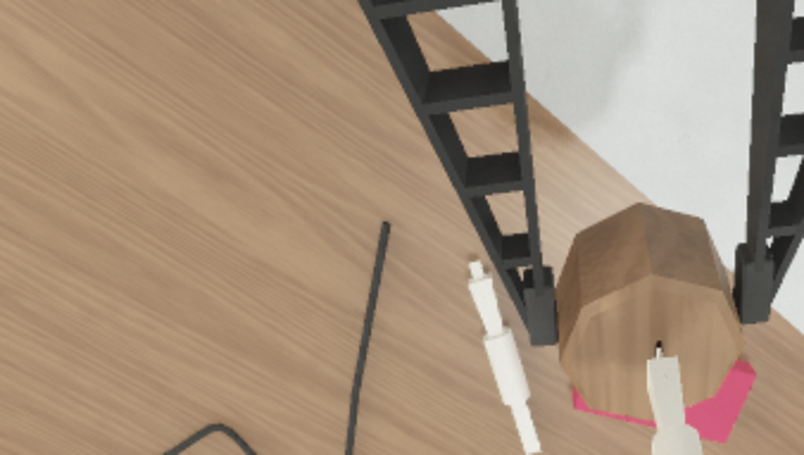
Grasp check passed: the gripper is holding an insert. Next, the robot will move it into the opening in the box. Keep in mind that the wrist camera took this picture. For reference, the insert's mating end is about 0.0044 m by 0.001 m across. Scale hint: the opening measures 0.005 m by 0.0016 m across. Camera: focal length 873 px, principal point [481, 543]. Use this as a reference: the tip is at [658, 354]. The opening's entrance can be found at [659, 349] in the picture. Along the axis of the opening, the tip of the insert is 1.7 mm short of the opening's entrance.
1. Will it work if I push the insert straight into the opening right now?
Yes. It's lined up and straight, so guide it straight in.

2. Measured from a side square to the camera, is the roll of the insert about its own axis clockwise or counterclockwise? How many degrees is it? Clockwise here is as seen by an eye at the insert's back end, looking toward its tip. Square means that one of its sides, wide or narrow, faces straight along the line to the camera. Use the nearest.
Can't tell exactly from this view: somewhere between 28 degrees clockwise and 10 degrees counterclockwise. I'd look again from closer, or from another side.

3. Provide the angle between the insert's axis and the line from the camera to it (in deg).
40 degrees

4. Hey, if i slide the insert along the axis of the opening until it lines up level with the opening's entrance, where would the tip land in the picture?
[658, 349]

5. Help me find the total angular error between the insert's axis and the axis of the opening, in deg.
0 degrees
